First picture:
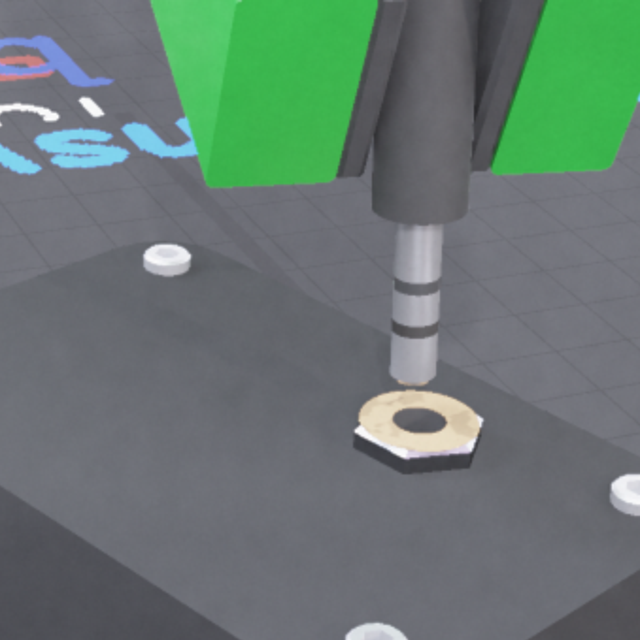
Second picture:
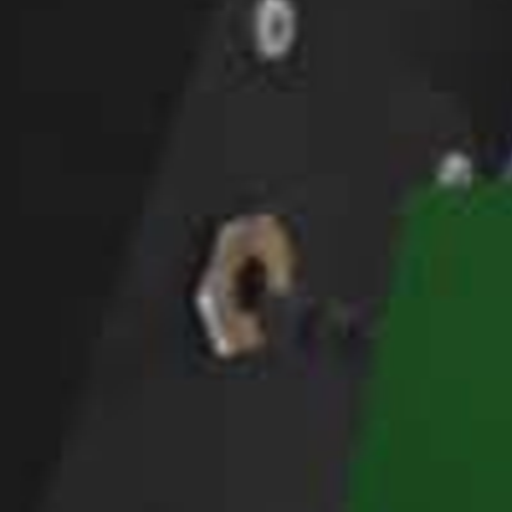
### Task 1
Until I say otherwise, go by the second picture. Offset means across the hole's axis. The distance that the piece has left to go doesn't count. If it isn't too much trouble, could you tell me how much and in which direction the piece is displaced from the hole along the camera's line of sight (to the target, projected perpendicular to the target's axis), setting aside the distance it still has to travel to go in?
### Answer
1.4 mm toward the camera
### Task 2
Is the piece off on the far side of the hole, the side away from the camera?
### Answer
No
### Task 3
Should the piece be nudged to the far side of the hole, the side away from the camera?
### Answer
Yes
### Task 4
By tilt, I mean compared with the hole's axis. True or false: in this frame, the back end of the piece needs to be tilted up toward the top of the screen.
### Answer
True
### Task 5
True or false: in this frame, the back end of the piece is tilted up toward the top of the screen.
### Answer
False
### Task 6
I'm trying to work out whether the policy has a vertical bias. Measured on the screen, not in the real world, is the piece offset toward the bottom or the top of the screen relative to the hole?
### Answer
Bottom
